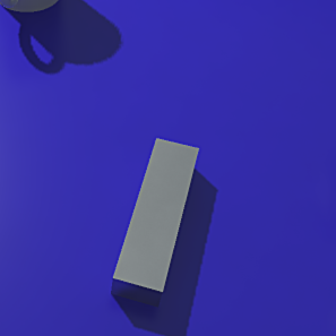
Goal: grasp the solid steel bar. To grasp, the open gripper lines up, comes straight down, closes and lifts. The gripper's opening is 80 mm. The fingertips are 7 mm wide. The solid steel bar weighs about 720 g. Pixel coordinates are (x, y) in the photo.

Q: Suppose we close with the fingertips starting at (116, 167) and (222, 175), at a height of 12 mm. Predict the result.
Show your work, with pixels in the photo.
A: Way in: clear.
The fingers overlap it by 10 mm from their tips.
Width at the pads: 34 mm
Once gripped, the pads press on it about 10° from head-on.
Weight: about 720 g
Center of mass: (157, 217), 43 mm horizontally from the middle of where it's gripped
That's more twist than the pads can resist.
Answer: It swings in the fingers, since they grip too far from its center of mass.
